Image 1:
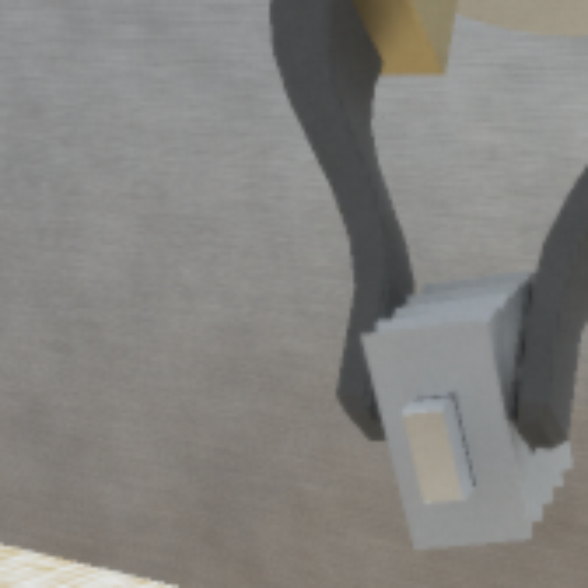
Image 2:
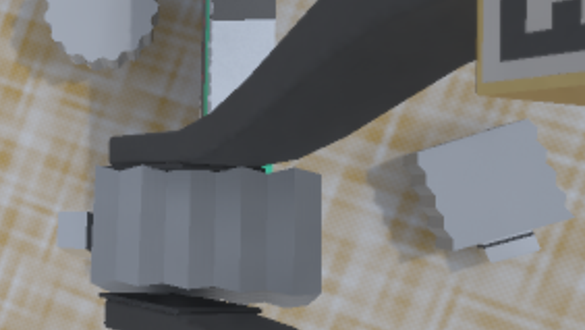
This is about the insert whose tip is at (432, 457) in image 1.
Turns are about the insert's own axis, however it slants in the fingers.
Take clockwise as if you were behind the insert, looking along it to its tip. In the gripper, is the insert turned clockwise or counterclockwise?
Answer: Clockwise
